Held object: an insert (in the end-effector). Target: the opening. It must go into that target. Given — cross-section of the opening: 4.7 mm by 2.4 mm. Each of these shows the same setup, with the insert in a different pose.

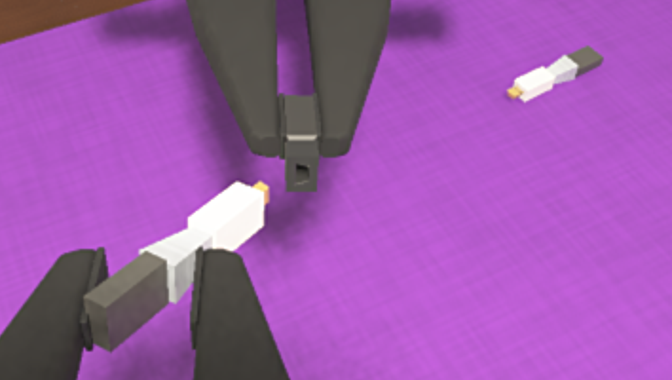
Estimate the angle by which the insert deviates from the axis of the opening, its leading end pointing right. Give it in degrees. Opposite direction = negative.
34
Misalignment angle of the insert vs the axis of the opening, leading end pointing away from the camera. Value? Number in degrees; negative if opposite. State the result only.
8
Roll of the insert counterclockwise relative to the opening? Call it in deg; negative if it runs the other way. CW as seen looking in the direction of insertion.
1

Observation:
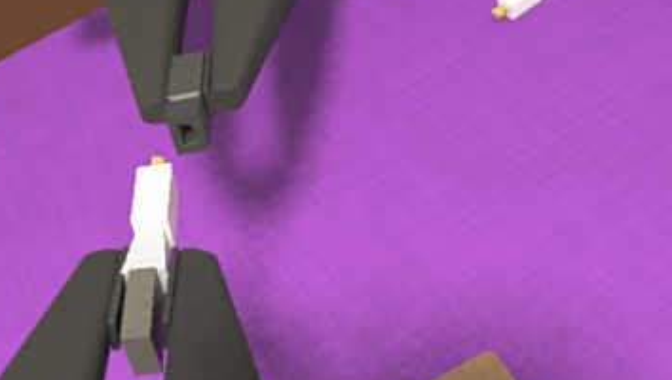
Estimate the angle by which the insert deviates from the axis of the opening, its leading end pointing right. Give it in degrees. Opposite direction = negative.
-1
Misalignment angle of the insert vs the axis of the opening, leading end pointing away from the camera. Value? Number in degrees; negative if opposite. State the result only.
-3
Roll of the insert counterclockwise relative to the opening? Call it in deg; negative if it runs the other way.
-4

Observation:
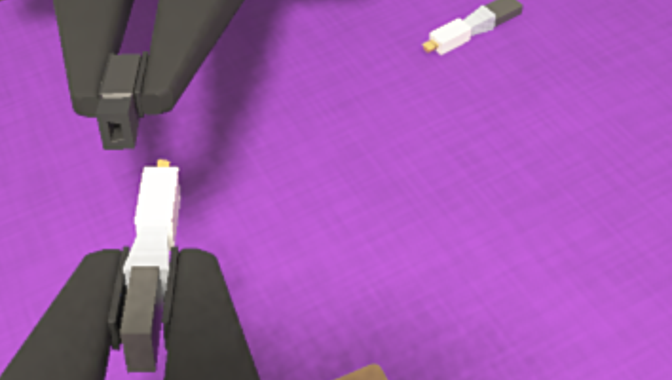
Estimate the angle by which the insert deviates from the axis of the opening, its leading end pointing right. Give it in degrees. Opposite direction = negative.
0
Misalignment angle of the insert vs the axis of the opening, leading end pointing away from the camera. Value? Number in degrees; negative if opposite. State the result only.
0
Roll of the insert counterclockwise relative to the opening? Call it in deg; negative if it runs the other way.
-3

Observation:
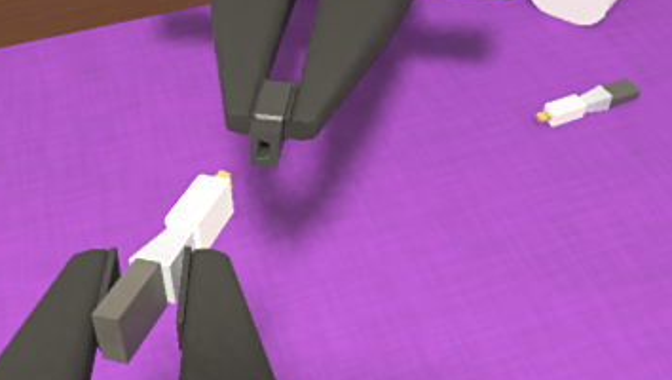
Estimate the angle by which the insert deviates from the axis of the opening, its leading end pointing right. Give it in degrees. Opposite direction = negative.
12

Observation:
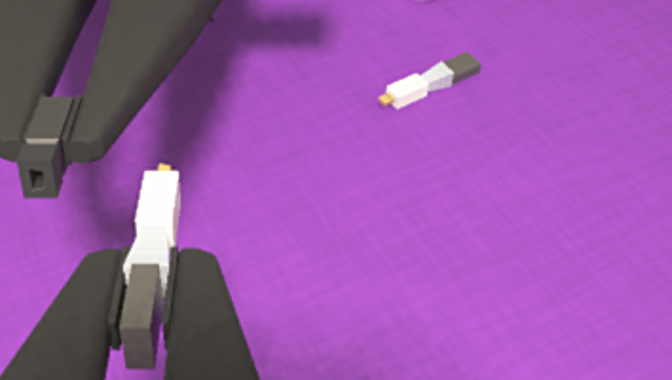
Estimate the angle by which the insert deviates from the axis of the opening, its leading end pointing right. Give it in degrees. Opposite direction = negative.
0
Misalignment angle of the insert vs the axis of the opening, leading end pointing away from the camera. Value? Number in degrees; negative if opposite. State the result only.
0
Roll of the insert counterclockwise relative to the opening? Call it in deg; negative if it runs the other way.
1

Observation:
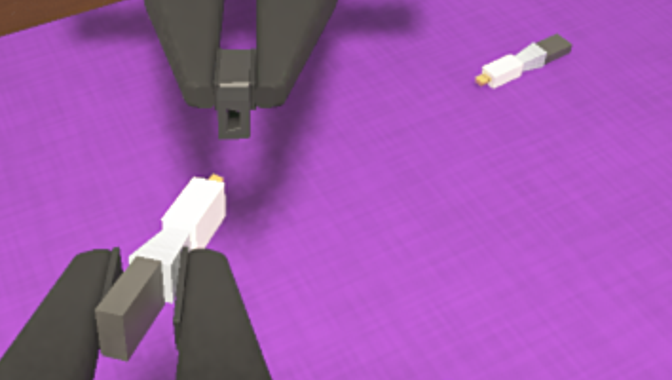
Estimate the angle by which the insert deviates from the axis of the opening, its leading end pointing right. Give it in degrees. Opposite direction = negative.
18
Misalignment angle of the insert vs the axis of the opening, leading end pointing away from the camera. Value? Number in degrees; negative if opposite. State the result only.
2
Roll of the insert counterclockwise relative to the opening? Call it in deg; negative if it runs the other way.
0

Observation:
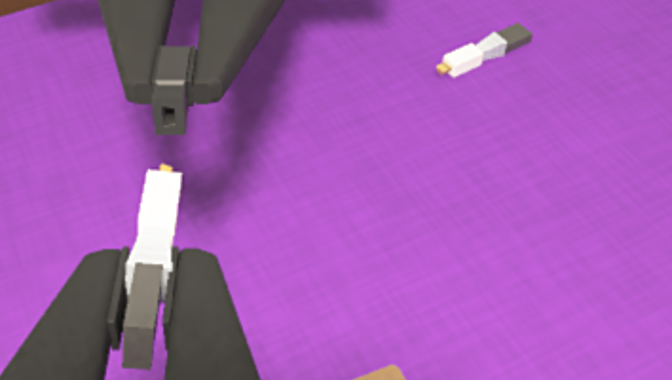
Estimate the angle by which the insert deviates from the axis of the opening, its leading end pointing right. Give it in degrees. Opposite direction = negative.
0
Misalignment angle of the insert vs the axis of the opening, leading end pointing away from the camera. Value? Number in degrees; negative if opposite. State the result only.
0
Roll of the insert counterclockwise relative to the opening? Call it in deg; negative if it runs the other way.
-8

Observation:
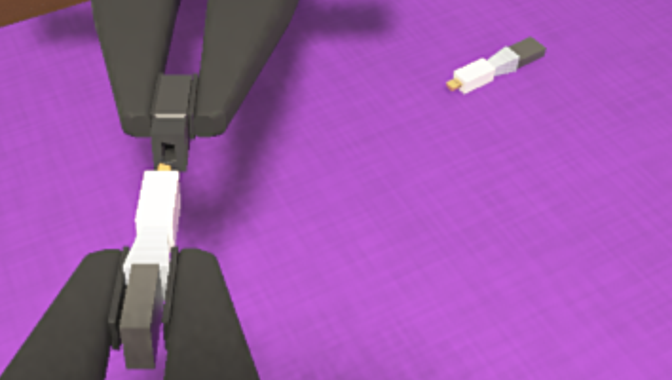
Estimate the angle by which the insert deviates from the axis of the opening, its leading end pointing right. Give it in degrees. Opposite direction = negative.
0
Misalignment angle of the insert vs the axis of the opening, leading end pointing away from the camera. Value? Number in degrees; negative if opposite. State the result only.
0
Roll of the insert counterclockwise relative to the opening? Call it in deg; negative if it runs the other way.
0
